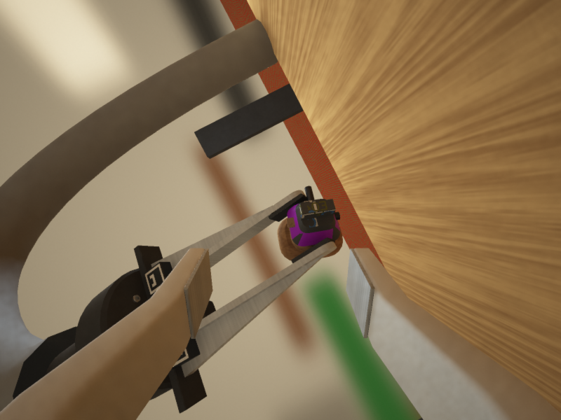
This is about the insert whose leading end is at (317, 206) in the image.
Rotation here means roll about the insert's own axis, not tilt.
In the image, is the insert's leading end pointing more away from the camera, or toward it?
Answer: Toward
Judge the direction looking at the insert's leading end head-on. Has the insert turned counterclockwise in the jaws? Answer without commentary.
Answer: No
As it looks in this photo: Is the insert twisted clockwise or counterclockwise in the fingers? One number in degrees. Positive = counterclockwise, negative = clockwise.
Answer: -17
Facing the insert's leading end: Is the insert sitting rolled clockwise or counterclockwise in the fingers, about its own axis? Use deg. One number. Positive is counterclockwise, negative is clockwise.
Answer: -17
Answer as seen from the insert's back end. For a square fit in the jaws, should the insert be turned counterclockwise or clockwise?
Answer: Clockwise
